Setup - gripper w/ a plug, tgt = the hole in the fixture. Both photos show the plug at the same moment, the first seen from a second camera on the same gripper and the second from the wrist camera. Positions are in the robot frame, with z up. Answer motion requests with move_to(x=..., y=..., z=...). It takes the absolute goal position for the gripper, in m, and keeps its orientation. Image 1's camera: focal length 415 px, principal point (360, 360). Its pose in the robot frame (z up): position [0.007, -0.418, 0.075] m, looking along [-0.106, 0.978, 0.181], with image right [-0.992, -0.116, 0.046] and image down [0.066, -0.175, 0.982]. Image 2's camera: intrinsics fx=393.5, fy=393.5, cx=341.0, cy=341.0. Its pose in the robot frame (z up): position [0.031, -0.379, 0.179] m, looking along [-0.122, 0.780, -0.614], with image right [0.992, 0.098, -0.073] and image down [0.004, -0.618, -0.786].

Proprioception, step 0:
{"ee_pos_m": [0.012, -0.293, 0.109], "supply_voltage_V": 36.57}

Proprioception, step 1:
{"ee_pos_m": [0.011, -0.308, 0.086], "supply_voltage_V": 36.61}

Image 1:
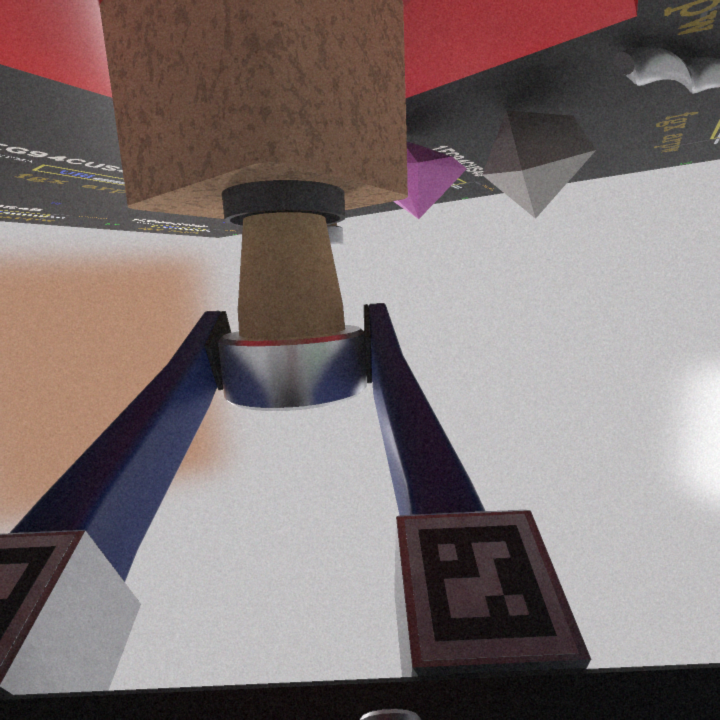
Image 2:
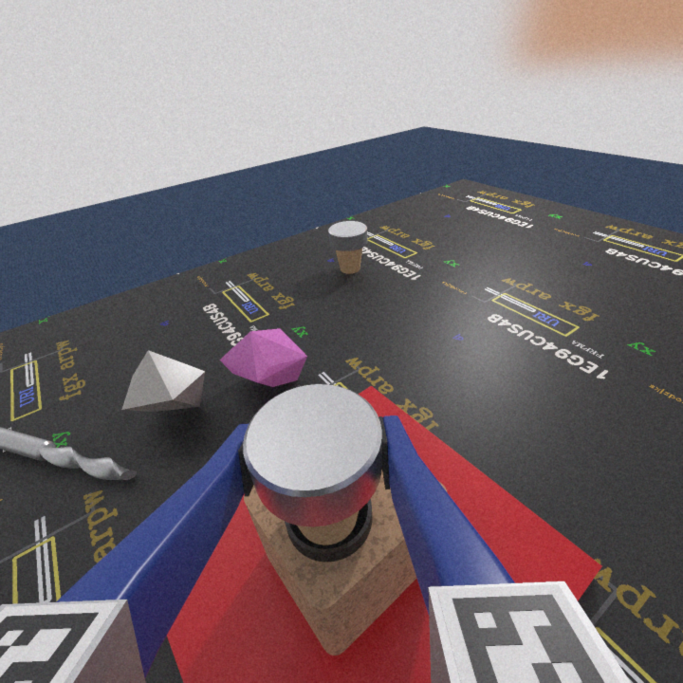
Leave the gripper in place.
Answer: move_to(x=0.011, y=-0.308, z=0.086)
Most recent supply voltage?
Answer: 36.61 V
